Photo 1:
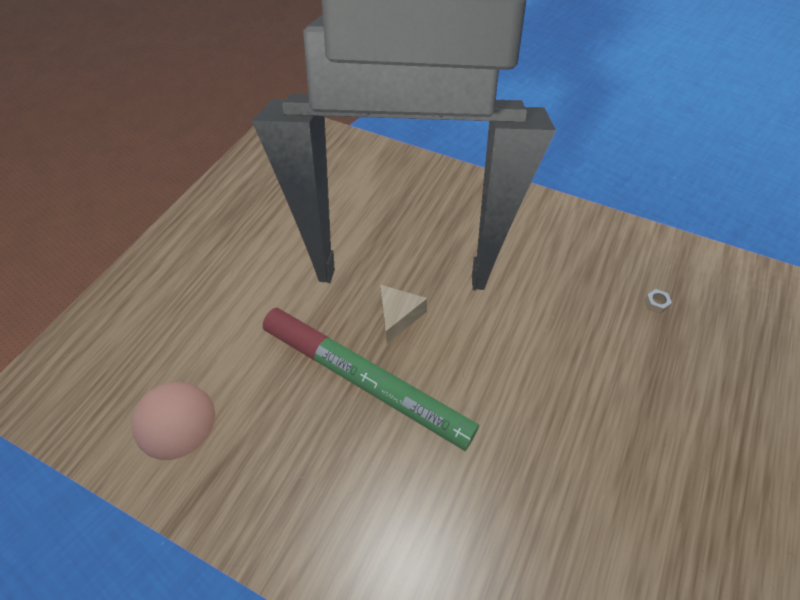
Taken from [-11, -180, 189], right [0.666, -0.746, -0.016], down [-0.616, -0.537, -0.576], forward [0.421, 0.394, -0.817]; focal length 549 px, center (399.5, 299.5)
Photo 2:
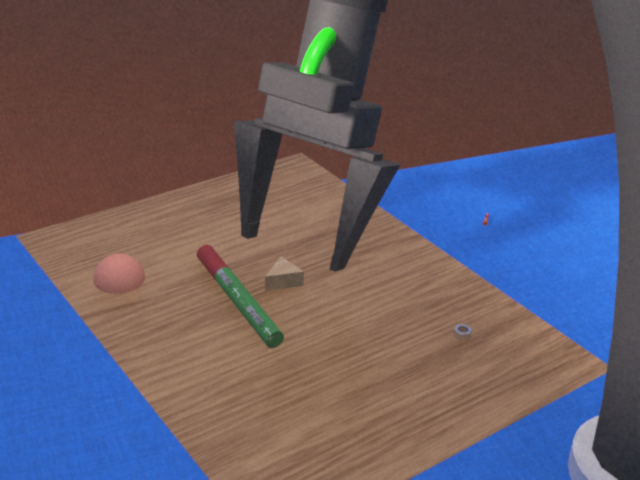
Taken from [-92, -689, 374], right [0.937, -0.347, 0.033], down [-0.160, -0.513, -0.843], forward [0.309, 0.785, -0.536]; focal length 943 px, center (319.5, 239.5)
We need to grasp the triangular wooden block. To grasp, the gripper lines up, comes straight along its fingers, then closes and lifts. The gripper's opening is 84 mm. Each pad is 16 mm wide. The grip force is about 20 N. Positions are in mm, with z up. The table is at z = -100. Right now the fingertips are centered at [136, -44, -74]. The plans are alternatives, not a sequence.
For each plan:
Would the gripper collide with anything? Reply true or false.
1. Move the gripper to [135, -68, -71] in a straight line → false
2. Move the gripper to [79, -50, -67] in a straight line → false
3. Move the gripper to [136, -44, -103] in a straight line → true
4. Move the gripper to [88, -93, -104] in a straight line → true
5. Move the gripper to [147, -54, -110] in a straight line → true
